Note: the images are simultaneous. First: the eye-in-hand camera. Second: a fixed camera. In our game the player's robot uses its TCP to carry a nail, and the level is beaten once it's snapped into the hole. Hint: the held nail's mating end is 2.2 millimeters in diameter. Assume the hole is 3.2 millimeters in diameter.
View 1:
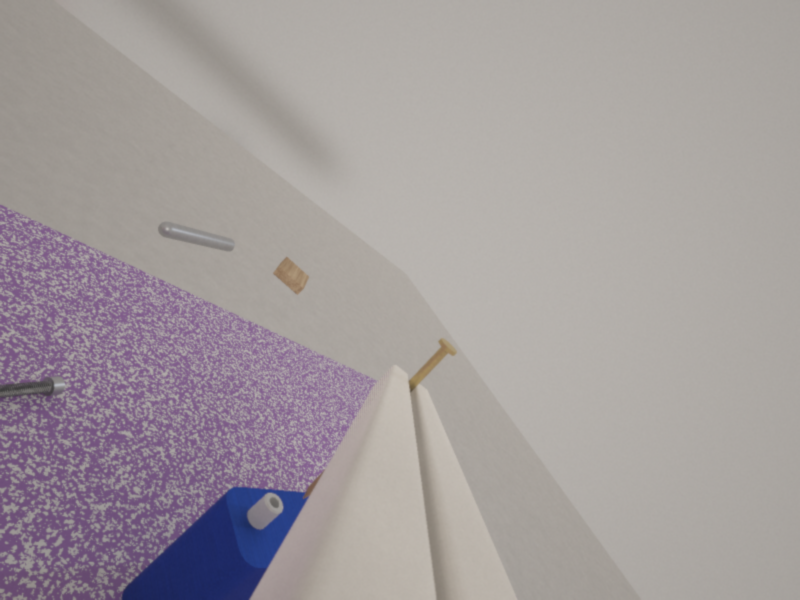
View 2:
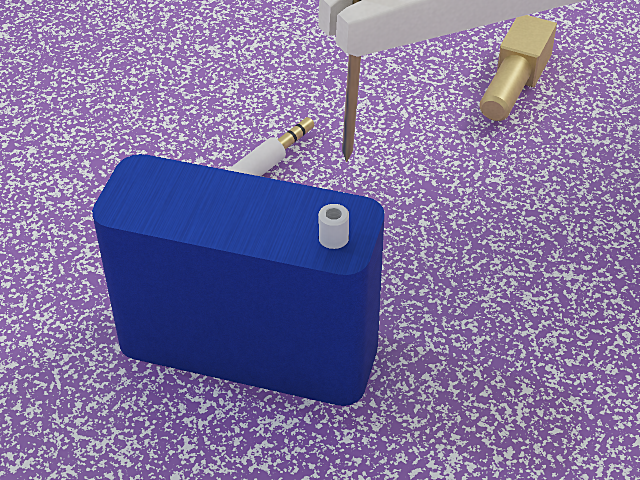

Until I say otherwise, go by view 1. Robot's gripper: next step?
Swing the nail's back end 4° toward the bottom of the picture, pivoting on its leading end. Shift the nail 4.0 mm toward the top of the picture and 3.6 mm away from the viewer. Then push it straight in.
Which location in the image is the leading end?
(303, 498)
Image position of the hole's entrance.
(274, 502)
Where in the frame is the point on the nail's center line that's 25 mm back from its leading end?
(368, 430)
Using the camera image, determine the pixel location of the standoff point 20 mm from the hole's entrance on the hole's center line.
(327, 454)
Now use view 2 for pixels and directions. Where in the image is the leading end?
(346, 161)
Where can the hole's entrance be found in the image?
(333, 213)
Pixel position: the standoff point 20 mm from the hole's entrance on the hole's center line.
(334, 137)
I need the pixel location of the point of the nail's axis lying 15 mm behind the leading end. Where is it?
(351, 105)
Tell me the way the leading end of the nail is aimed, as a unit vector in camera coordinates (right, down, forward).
[-0.04, 0.64, 0.77]
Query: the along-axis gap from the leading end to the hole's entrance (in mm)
9.4
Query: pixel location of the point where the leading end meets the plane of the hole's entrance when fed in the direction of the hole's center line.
(346, 195)
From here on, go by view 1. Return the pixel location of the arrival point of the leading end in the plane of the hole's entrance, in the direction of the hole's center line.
(277, 521)
